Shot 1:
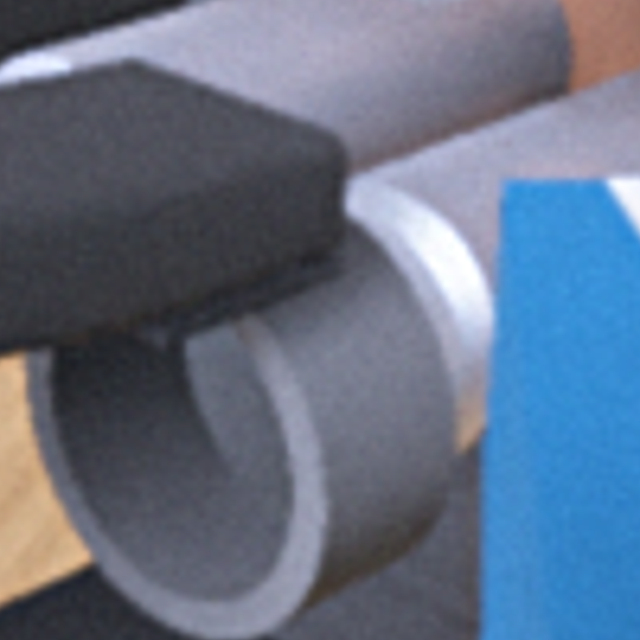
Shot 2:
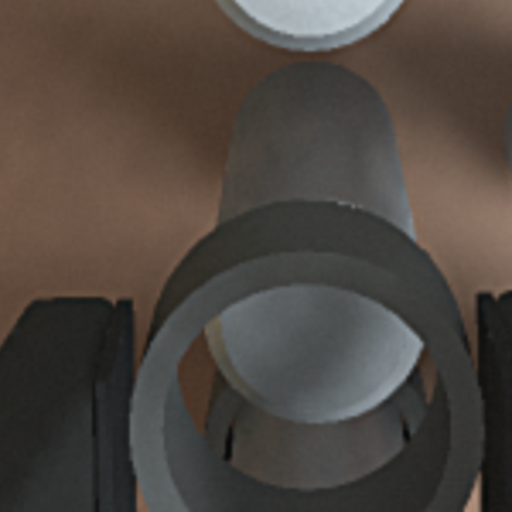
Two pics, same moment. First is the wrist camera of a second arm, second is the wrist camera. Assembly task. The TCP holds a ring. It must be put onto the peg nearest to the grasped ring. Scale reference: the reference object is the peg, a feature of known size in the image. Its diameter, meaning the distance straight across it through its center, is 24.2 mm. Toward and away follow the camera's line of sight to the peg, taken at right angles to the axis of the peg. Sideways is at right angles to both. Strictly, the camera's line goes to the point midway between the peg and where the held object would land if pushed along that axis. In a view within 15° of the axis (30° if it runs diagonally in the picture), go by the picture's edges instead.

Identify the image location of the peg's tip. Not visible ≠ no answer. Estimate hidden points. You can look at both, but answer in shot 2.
(315, 318)
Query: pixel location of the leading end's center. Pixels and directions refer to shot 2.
(307, 359)
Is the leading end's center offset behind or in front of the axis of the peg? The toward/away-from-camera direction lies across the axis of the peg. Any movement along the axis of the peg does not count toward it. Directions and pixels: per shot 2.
behind
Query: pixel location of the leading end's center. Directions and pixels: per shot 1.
(301, 378)
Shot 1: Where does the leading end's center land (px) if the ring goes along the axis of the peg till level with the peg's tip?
(373, 346)
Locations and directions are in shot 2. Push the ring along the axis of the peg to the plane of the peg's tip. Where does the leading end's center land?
(307, 324)
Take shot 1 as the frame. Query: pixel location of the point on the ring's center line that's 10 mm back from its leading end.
(210, 419)
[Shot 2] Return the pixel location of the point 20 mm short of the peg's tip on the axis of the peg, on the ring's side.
(316, 405)
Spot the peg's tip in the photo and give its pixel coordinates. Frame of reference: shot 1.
(367, 333)
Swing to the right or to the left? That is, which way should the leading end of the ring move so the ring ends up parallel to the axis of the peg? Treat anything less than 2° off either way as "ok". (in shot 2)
ok
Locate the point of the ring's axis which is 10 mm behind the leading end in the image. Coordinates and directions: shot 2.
(307, 405)
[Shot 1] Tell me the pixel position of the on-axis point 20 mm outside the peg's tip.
(189, 411)
